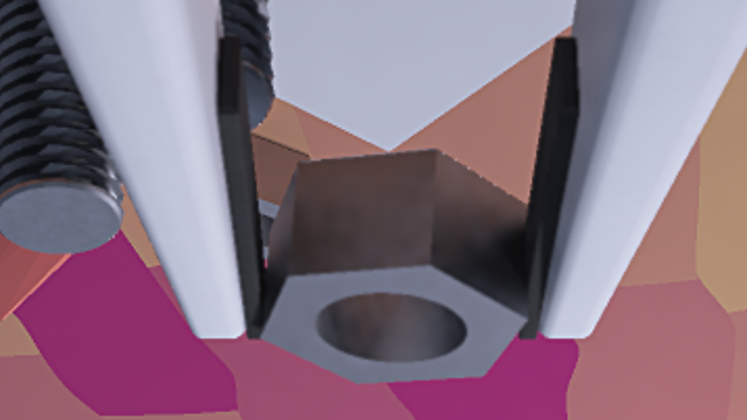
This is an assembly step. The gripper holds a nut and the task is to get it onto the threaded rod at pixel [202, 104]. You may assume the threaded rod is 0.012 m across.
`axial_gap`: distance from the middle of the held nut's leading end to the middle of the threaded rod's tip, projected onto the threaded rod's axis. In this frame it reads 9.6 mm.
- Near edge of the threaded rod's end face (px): [195, 59]
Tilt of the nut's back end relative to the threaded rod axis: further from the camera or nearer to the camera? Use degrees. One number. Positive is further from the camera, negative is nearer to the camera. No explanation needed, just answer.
3
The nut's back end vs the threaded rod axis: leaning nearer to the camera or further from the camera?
Further
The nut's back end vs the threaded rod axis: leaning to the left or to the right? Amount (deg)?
Left, 8°
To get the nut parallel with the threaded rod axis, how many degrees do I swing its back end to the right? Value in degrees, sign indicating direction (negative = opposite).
8
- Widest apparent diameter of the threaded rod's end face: 141 px
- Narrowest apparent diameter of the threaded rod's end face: 87 px
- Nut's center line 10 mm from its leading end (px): [391, 326]
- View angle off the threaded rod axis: 53°
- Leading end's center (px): [398, 216]
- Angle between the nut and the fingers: 91°
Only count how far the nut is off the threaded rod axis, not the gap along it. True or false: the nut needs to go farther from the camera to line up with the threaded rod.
False
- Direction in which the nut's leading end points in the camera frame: [0.06, -0.95, 0.30]
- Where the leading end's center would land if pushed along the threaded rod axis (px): [389, 118]
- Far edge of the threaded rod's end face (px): [209, 146]
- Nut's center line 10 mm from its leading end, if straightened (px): [408, 324]
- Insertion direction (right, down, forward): [-0.07, -0.93, 0.35]
